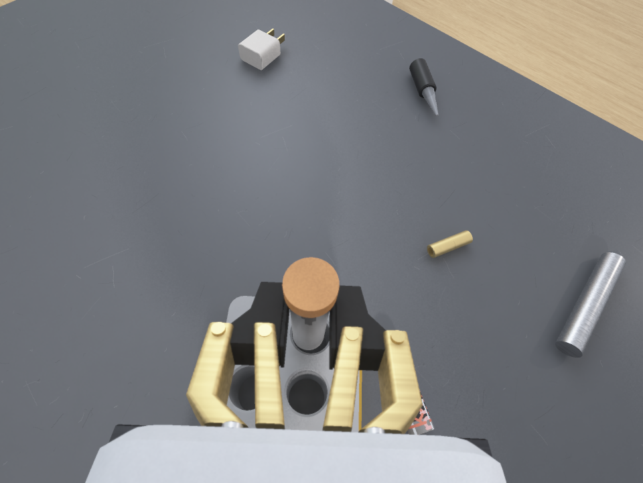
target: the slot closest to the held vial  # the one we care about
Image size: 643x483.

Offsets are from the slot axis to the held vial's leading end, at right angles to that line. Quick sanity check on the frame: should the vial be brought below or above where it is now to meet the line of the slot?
Above
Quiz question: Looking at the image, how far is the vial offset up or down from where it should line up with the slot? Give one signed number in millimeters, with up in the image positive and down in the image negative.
-1.0 mm
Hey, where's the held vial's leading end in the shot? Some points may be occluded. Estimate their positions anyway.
x=308, y=334
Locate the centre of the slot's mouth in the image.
x=311, y=333
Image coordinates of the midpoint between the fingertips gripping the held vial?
x=310, y=295
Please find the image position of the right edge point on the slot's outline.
x=330, y=333
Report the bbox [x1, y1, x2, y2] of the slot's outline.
[291, 314, 330, 352]
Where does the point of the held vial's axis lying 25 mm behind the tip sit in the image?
x=309, y=321
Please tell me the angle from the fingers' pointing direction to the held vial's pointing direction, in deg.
71 degrees
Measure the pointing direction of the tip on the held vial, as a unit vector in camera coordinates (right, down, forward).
[-0.04, 0.46, 0.88]
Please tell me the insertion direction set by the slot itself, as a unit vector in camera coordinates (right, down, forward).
[-0.04, 0.46, 0.88]
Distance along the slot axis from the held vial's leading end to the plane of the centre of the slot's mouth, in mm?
Hard to tell when looking along the axis: about 0 to 5 mm. A side view would help.
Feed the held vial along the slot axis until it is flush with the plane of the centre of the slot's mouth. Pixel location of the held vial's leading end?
x=308, y=335
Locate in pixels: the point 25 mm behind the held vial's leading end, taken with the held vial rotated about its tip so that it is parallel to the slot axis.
x=309, y=321
